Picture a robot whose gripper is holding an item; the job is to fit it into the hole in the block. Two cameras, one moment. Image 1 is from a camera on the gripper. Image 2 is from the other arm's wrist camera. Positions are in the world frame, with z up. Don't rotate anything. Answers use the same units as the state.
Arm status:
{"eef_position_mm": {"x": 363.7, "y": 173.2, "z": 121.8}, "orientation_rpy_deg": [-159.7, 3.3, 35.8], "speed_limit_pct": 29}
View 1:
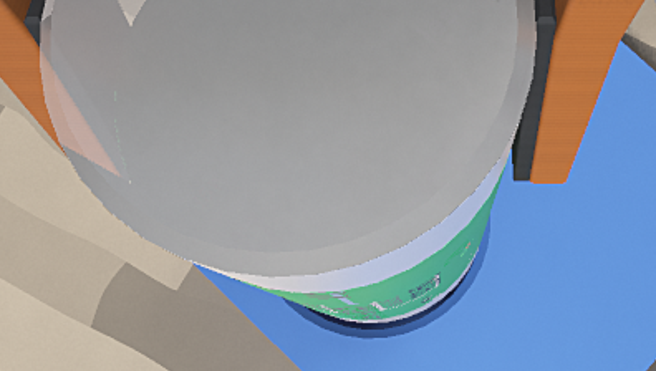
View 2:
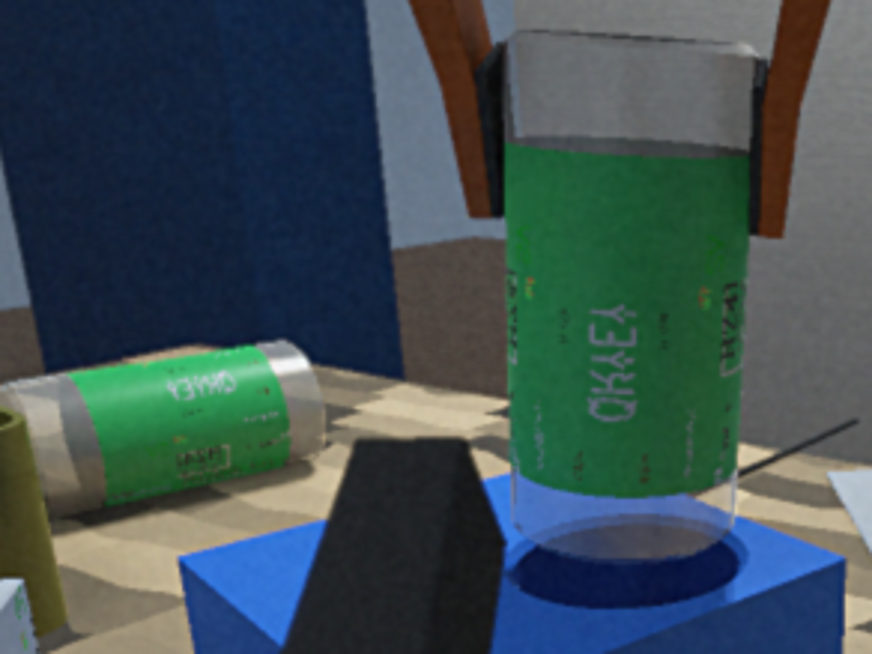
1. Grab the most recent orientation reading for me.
[-159.7, 3.3, 35.8]
